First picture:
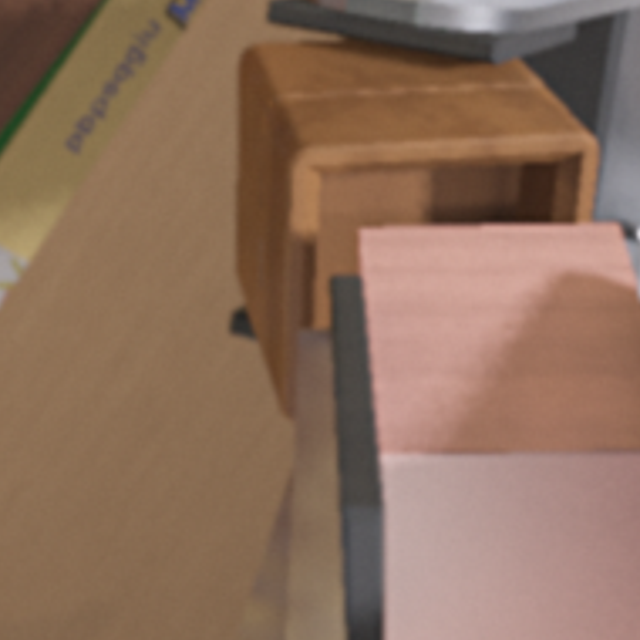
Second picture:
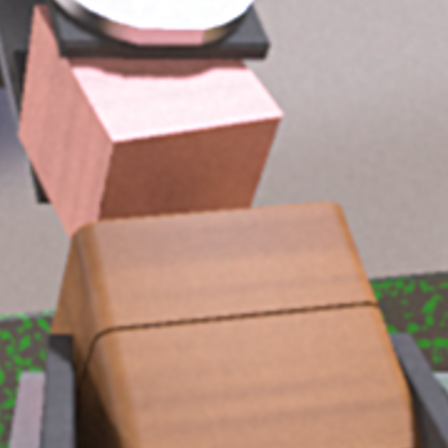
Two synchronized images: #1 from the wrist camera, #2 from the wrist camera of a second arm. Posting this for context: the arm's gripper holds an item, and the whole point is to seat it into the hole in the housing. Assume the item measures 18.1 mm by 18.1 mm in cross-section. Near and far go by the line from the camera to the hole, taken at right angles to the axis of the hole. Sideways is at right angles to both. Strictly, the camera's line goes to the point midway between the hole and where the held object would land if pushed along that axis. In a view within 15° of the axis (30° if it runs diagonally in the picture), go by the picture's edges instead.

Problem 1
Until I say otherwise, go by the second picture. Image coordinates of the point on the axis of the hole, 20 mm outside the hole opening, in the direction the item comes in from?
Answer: [141, 117]

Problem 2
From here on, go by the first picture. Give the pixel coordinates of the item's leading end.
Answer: [482, 324]

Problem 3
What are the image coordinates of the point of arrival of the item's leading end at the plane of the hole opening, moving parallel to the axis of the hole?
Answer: [446, 264]

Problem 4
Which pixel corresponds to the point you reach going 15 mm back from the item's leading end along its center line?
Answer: [507, 474]

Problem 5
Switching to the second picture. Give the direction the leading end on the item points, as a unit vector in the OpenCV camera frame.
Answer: [0.33, 0.70, -0.63]

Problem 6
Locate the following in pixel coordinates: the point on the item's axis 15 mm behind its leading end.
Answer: [125, 103]

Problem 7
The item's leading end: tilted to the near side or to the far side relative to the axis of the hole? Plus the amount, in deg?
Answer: 7 degrees to the near side

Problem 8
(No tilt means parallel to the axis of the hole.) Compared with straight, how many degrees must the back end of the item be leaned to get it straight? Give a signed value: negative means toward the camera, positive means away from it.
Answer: -7°

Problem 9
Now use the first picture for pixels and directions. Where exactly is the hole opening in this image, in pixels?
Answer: [437, 284]

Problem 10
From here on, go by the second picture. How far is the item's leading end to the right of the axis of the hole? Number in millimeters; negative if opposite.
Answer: 1.9

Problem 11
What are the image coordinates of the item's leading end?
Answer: [181, 196]

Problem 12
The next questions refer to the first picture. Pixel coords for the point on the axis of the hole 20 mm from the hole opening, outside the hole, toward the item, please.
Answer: [521, 429]

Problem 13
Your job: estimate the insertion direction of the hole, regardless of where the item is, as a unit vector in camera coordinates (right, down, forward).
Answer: [-0.16, -0.38, 0.91]

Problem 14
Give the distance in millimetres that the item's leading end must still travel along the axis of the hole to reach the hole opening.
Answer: 9.3 mm

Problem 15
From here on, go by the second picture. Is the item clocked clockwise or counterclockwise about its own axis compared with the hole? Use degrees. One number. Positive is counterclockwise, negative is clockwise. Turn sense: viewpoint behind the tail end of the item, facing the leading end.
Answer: 4

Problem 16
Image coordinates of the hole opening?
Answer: [184, 280]

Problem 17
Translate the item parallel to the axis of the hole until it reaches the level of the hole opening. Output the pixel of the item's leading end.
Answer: [203, 275]
